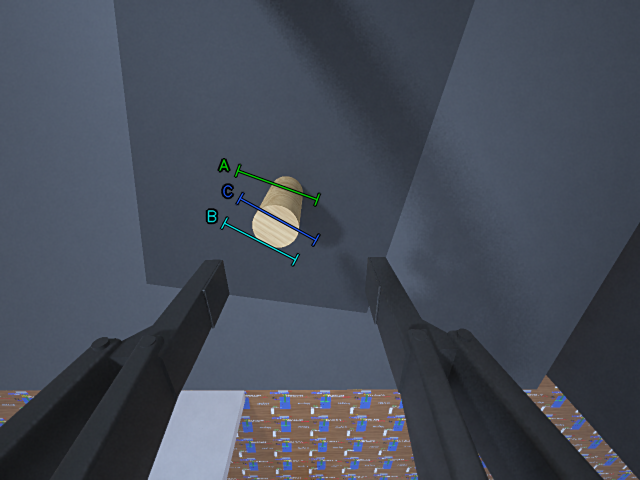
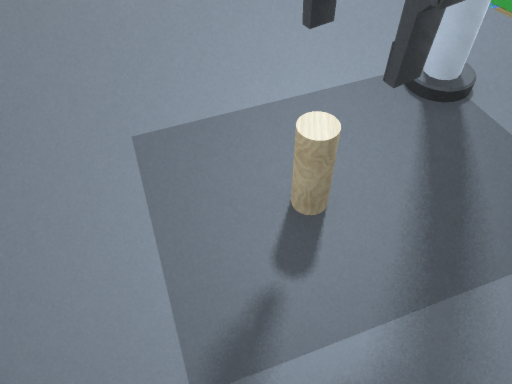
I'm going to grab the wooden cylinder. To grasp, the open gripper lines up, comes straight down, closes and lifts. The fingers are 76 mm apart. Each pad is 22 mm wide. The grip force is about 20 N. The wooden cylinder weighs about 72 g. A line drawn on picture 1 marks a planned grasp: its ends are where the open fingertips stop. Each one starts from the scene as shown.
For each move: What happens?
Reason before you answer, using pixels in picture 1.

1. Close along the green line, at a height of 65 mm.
Open fingertips: [237, 170] and [317, 199]
Way in: clear.
The fingers overlap it by 39 mm from their tips.
They only catch its edge, so the first finger pushes it aside.
Answer: A finger catches its edge, and pushes it aside.

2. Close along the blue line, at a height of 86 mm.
Open fingertips: [240, 198] and [315, 240]
Way in: clear.
The fingers overlap it by 17 mm from their tips.
Width at the pads: 37 mm
Once gripped, the pads press on it head-on.
Weight: about 72 g
Center of mass: [282, 206], 0 mm horizontally from the middle of where it's gripped
The pads can hold that.
Answer: It's held firmly, and lifts cleanly.
